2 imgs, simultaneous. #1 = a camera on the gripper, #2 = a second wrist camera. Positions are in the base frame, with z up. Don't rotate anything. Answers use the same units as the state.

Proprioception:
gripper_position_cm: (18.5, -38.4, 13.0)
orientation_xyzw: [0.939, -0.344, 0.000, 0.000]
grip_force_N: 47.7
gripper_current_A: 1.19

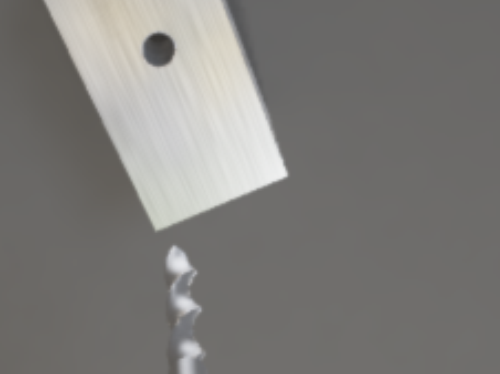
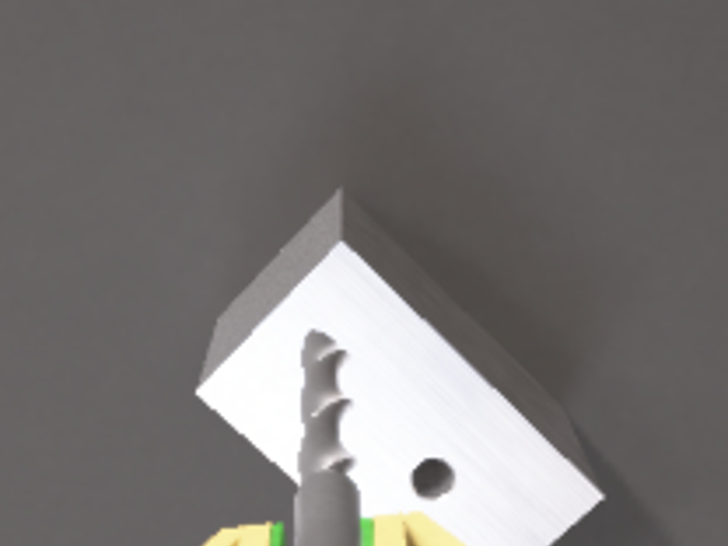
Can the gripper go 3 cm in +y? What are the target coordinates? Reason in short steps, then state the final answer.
Now at (18.5, -38.4, 13.0)
Move by (0.0, 3.0, 0.0)
x: 18.5 + 0.0 = 18.5
y: -38.4 + 3.0 = -35.4
z: 13.0 + 0.0 = 13.0
Answer: (18.5, -35.4, 13.0)
